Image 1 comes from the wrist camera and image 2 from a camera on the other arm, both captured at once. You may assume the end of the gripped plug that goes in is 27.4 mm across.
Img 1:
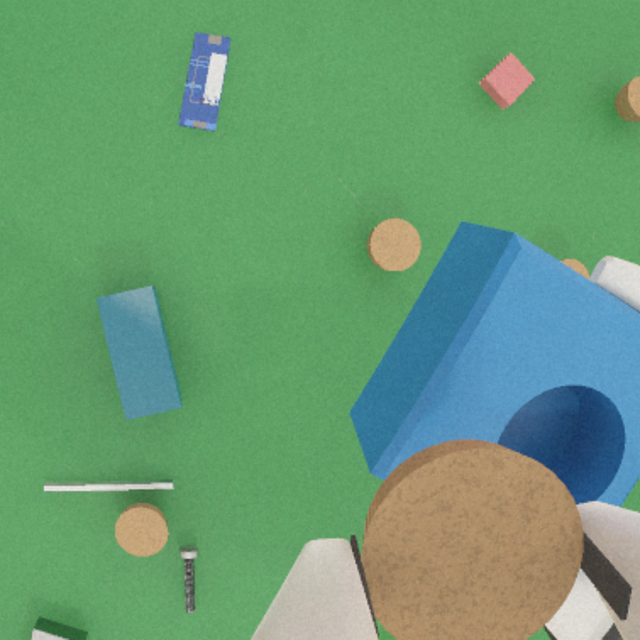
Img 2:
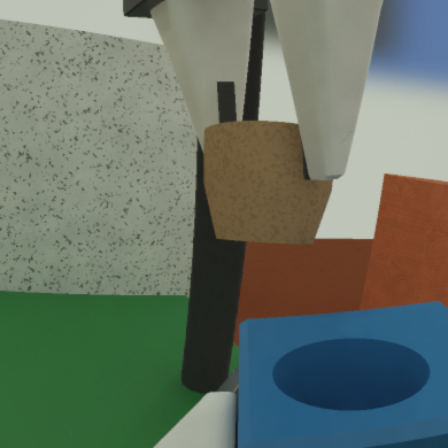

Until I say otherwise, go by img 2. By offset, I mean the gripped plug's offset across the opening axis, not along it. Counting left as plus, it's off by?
16.3 mm

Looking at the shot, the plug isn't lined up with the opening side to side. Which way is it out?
Left

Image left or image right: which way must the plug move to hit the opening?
Image right

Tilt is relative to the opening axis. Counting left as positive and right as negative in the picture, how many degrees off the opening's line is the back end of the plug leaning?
-6°

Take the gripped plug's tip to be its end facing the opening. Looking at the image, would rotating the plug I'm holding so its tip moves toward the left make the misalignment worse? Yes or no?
Yes

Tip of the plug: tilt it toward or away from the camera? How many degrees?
Away, 11°

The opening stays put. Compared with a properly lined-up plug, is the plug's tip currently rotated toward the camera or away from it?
The tip is rotated 11° toward the camera.

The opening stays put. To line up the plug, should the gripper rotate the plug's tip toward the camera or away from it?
Rotate the tip 11° away from the camera.

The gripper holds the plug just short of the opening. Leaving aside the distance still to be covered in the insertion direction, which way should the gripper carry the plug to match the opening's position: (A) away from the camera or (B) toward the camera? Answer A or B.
B
